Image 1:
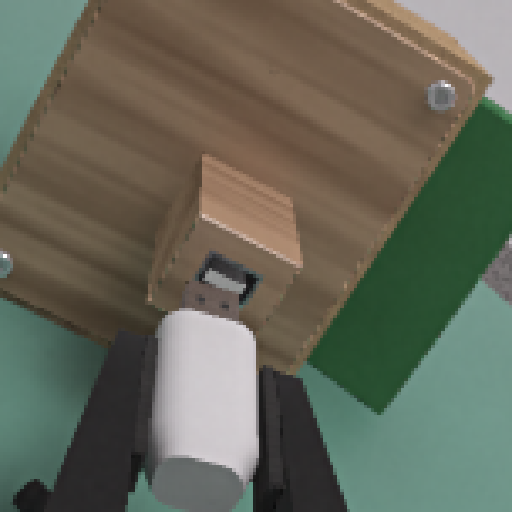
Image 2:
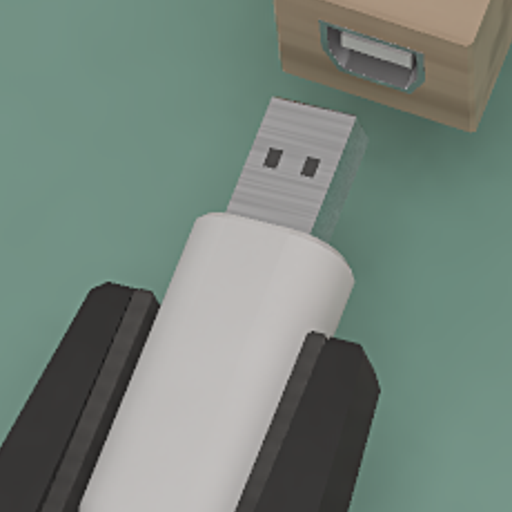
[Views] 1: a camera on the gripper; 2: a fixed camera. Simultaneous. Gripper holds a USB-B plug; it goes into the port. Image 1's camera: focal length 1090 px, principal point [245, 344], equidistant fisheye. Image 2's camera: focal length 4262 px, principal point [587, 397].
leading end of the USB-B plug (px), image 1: [206, 305]
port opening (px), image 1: [224, 285]
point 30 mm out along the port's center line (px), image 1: [224, 379]
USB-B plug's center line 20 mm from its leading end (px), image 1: [203, 373]
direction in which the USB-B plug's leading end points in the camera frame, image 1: [0.00, -0.50, 0.87]
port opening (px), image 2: [373, 59]
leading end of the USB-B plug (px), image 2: [325, 123]
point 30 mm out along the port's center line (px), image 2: [248, 362]
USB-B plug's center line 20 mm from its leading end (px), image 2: [244, 329]
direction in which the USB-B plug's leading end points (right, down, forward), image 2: [0.33, -0.89, 0.32]
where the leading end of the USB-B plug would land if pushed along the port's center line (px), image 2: [351, 61]
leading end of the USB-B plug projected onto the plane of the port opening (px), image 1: [207, 288]

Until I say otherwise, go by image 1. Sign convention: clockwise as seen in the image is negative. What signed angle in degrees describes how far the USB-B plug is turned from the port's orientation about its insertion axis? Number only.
12

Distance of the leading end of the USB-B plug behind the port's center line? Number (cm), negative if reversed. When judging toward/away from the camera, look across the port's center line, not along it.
0.05

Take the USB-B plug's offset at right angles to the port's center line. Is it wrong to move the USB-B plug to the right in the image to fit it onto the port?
No

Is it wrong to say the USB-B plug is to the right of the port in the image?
Yes

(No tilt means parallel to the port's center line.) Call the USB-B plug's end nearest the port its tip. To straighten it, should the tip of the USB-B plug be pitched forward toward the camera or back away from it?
The tip should be pitched back away from the camera.

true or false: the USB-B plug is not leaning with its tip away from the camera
true

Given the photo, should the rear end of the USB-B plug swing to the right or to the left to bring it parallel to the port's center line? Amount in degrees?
1° right

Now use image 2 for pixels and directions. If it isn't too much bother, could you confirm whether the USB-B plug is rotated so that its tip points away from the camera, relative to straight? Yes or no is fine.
No
